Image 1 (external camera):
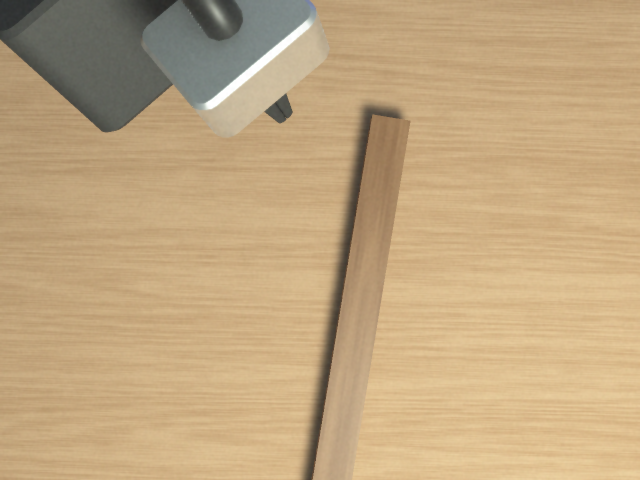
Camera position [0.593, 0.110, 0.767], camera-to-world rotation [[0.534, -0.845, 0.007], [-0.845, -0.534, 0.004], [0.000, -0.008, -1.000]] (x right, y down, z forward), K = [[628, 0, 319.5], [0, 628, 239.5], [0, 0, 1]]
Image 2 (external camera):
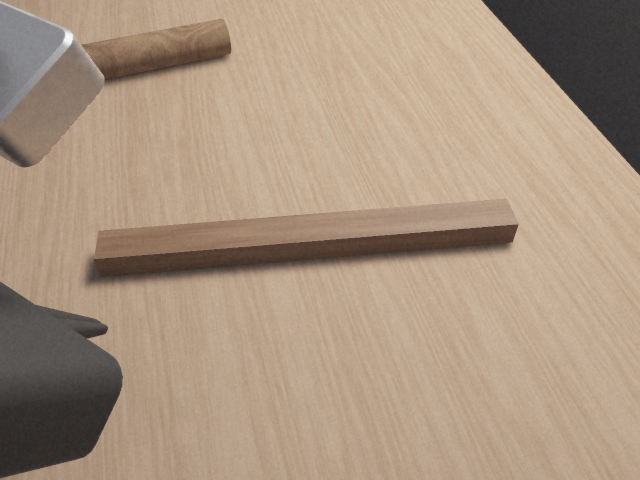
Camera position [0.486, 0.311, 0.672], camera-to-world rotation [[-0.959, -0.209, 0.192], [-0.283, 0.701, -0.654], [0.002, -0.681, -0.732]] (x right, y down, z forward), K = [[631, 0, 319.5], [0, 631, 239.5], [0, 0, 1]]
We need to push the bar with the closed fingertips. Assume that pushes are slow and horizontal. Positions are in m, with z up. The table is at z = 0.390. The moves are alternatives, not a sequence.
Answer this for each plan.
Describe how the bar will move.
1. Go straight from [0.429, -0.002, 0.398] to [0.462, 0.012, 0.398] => It slides along with almost no turn.
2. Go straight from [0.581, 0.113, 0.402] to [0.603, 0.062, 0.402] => It slides, and turns clockwise by about 15° (seen from above).
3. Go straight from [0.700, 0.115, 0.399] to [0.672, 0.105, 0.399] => It slides along with almost no turn.
